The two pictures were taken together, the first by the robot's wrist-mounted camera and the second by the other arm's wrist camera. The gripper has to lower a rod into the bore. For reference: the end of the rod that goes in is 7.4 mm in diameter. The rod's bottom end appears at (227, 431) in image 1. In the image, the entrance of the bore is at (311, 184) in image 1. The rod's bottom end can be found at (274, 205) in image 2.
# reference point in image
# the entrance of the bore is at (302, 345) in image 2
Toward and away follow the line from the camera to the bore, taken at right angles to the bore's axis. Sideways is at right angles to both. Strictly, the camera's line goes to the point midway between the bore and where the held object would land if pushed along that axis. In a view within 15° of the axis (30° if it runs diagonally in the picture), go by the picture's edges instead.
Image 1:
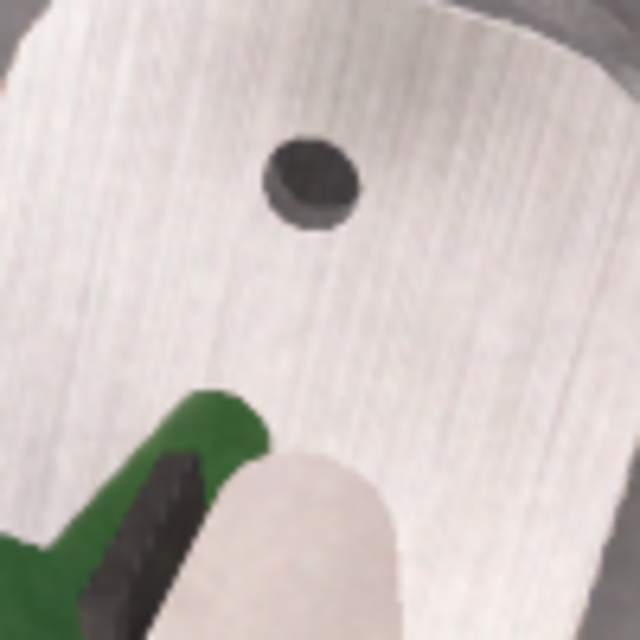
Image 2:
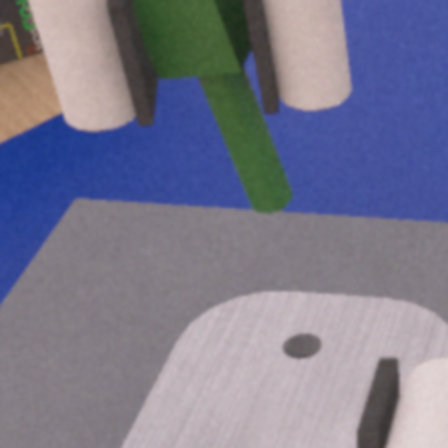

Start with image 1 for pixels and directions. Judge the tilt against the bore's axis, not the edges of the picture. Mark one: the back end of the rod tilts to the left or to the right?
left

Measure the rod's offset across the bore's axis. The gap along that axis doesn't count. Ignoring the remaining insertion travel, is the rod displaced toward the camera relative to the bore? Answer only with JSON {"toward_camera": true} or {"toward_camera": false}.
{"toward_camera": false}

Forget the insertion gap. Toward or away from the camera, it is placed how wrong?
Too far away from the camera

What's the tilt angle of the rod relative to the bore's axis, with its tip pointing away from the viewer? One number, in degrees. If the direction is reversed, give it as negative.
-6

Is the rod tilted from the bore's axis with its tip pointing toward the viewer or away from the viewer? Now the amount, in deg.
6 degrees toward
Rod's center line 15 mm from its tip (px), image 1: (139, 534)
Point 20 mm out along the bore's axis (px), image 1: (262, 272)
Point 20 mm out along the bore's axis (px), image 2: (286, 260)
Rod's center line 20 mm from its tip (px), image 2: (233, 102)
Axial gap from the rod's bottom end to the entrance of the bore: 35 mm
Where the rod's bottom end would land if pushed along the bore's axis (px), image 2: (304, 364)
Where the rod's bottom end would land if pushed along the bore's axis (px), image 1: (318, 252)

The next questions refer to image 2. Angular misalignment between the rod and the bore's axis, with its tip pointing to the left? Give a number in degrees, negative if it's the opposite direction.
-10

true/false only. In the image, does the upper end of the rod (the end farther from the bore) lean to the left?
true

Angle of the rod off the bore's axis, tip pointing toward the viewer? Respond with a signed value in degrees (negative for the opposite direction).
-1
